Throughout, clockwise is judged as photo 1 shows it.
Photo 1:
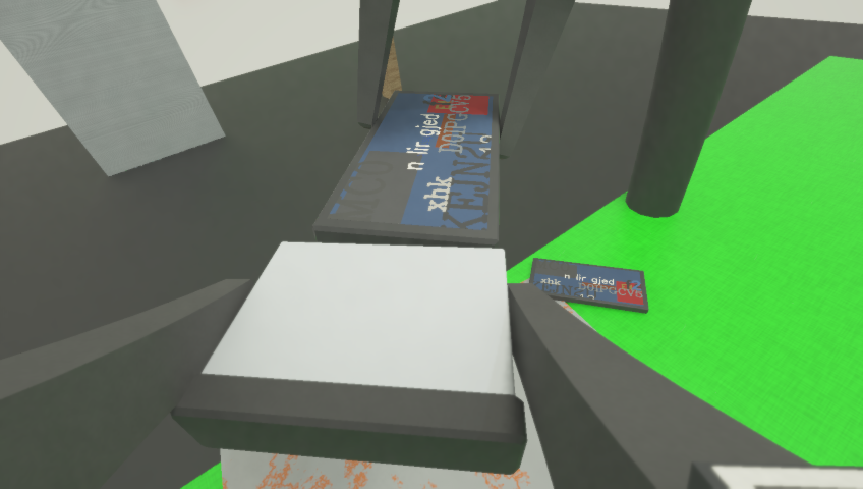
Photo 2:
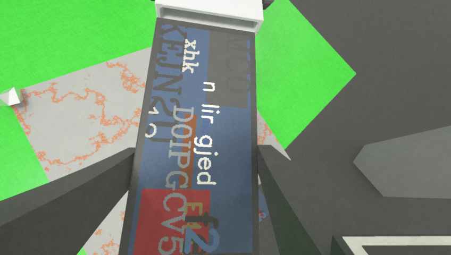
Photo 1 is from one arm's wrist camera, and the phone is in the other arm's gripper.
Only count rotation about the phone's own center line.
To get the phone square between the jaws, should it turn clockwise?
yes

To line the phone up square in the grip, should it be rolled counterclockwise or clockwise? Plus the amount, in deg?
clockwise, 12°
